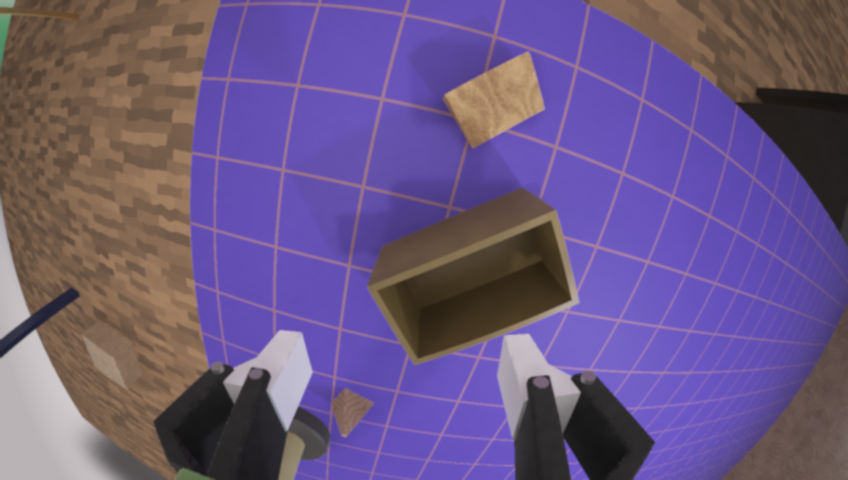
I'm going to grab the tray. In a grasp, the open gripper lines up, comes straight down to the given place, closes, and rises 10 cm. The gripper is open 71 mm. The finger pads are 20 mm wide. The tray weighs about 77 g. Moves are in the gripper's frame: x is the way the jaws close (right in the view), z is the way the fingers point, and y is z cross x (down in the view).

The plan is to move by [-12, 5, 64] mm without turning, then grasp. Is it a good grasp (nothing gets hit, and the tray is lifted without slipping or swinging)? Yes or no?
Yes
